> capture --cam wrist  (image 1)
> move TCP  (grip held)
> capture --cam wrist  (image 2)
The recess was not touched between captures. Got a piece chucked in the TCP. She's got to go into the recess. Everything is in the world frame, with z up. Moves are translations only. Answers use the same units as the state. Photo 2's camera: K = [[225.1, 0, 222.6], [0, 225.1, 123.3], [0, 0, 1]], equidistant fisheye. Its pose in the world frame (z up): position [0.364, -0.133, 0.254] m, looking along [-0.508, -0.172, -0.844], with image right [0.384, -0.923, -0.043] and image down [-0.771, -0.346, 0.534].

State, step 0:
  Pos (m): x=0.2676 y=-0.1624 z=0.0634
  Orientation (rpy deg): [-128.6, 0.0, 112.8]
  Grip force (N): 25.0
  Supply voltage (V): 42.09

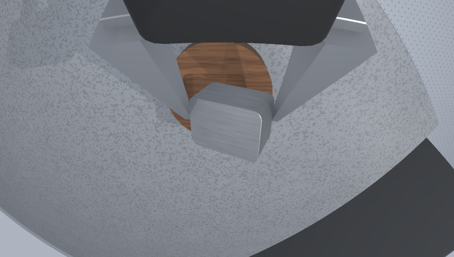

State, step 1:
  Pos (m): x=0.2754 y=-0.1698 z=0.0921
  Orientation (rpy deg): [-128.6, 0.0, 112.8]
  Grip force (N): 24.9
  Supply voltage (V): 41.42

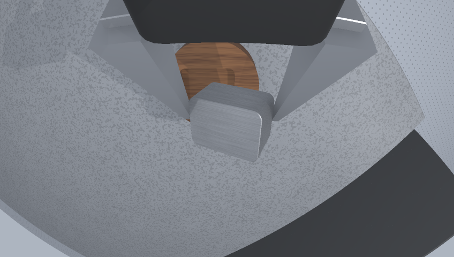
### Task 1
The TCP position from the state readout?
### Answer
x=0.2754 y=-0.1698 z=0.0921

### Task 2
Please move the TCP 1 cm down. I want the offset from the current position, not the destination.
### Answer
x=0.0000 y=0.0000 z=-0.0100

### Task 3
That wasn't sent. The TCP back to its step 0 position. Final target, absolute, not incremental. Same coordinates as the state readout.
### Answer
x=0.2676 y=-0.1624 z=0.0634
